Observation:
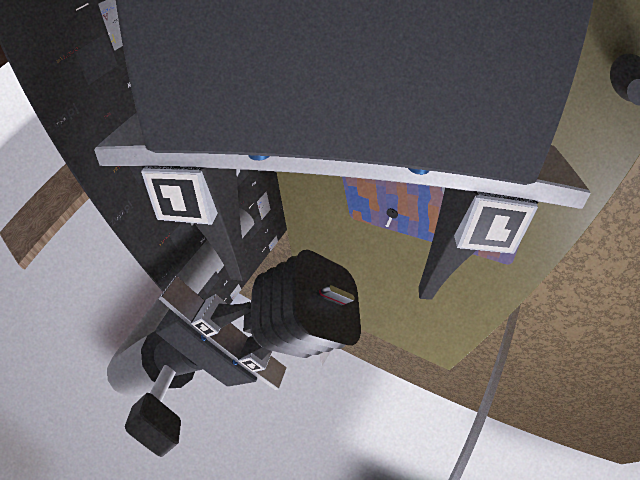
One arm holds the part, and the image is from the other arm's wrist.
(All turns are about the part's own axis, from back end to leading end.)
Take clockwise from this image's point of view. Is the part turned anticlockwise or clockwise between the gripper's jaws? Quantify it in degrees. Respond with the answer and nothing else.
anticlockwise, 24°
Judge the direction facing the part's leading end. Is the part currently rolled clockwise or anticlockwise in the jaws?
anticlockwise
